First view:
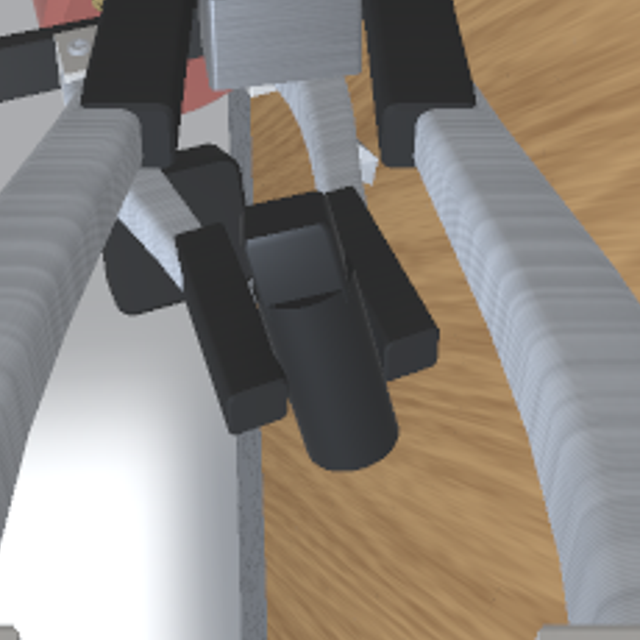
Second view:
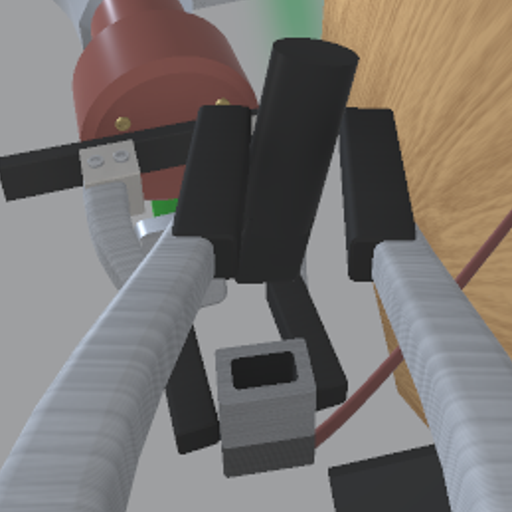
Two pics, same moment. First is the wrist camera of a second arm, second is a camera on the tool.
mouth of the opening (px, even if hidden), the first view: (278, 52)
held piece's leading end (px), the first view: (283, 214)
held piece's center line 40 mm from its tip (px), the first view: (340, 398)
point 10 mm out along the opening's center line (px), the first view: (280, 111)
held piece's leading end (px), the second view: (261, 270)
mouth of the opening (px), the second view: (264, 369)
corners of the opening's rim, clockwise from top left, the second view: (230, 358), (292, 350), (299, 381), (233, 390)
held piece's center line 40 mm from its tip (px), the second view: (304, 98)
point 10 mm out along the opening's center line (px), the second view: (263, 336)
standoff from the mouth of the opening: 2.84 cm
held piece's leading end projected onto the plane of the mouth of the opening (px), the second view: (264, 369)
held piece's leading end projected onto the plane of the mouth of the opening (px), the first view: (278, 52)
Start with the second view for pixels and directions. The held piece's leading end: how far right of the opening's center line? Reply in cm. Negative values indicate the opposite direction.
0.00
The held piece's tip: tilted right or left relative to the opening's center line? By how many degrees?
left, 12°
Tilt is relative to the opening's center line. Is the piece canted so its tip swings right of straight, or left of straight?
Left
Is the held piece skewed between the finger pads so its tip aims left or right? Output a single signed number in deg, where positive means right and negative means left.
-12
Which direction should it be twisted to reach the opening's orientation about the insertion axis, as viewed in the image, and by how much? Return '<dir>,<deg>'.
clockwise,7
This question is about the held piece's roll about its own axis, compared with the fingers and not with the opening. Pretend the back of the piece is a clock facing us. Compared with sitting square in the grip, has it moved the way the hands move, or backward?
It has moved backward, 18°.
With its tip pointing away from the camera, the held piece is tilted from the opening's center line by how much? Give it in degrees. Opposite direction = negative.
-2
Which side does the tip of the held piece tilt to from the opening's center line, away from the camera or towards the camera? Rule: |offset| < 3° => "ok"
ok
